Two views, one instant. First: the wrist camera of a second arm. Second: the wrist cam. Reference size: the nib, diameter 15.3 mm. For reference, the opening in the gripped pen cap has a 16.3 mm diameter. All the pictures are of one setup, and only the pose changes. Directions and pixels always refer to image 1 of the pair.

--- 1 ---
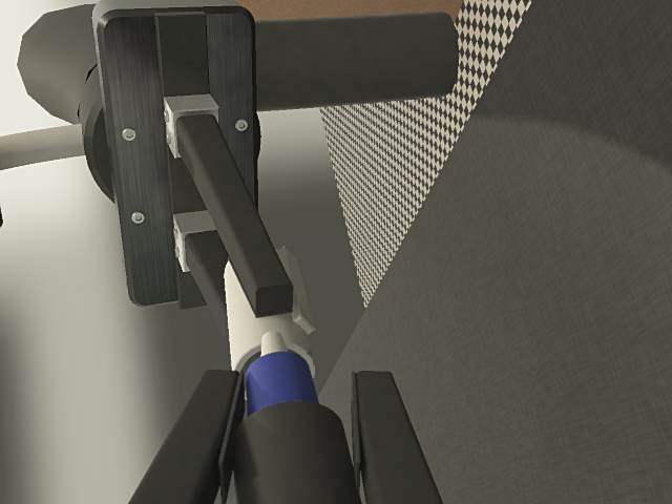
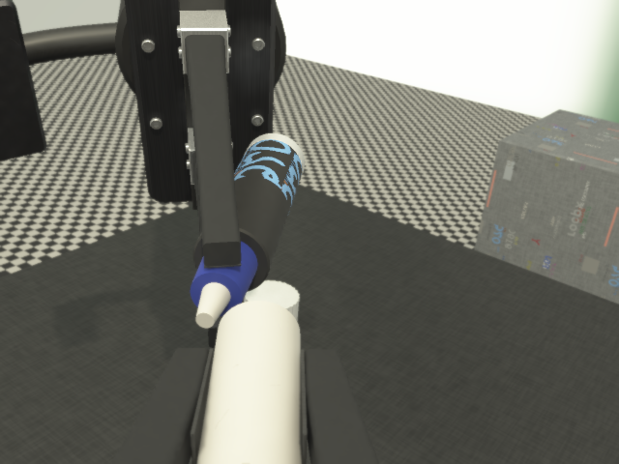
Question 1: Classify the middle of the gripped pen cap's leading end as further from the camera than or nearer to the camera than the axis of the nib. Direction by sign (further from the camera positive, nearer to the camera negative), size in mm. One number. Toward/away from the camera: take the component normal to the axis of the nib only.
13.8
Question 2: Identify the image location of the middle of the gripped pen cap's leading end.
(274, 375)
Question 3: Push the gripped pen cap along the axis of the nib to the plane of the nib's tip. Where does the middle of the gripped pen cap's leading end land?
(275, 379)

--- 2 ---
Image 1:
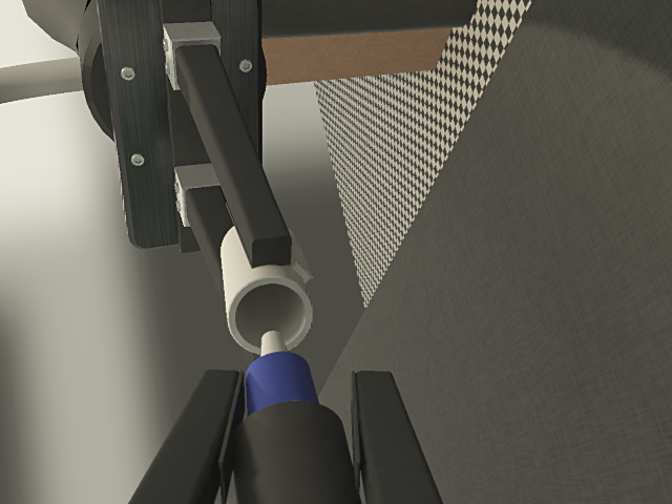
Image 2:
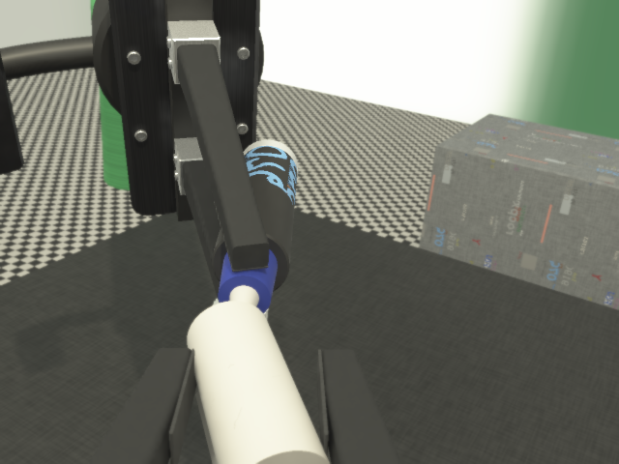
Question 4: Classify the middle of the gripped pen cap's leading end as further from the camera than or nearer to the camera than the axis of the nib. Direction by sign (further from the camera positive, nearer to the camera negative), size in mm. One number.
-2.3
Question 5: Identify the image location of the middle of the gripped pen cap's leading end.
(270, 316)
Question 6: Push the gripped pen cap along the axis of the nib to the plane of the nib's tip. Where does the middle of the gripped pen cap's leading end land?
(273, 330)
